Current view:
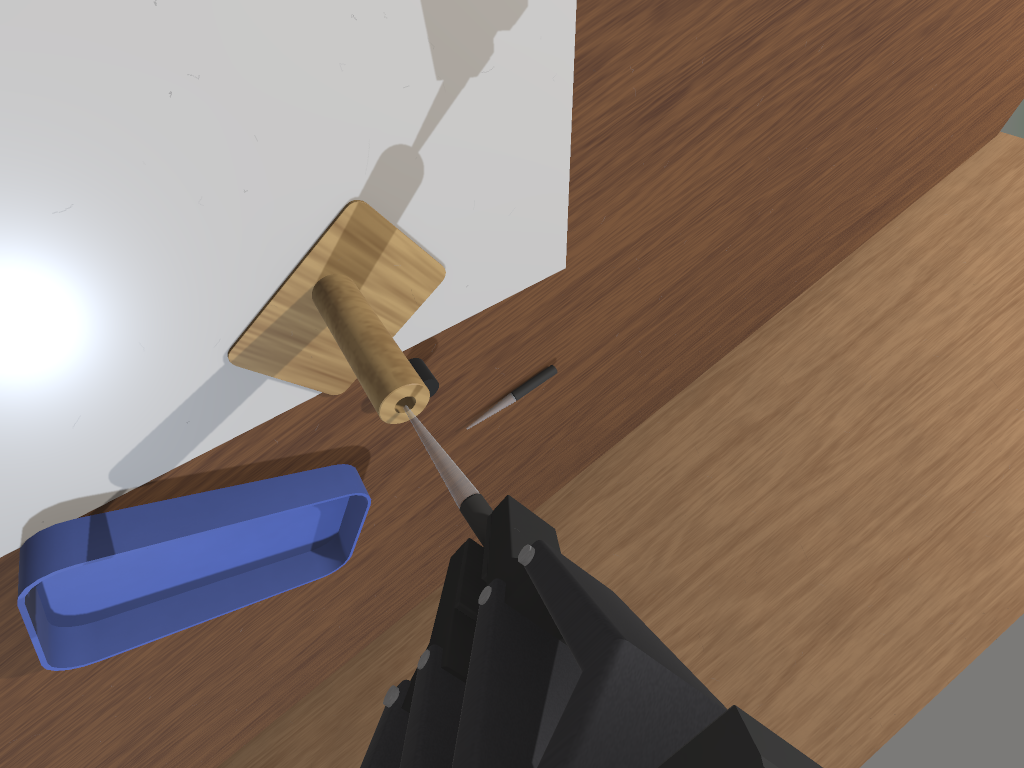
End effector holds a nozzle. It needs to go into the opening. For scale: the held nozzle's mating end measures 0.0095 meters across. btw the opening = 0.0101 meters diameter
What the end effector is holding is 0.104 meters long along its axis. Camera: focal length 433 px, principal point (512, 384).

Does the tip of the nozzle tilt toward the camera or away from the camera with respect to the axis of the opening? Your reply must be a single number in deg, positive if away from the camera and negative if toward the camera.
+0.4
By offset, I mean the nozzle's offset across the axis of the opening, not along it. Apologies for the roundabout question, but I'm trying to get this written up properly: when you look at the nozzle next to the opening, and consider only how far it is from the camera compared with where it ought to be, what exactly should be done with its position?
Move it closer to the camera
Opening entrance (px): (405, 404)
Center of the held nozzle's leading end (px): (405, 407)
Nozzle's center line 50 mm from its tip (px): (464, 493)
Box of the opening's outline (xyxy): [394, 396, 415, 413]
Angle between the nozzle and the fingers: 48.4 degrees
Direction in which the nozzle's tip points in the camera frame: [-0.58, -0.63, 0.52]
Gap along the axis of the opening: 0.2 mm
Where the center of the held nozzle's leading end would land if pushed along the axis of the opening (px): (405, 406)
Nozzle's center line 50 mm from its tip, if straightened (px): (461, 495)
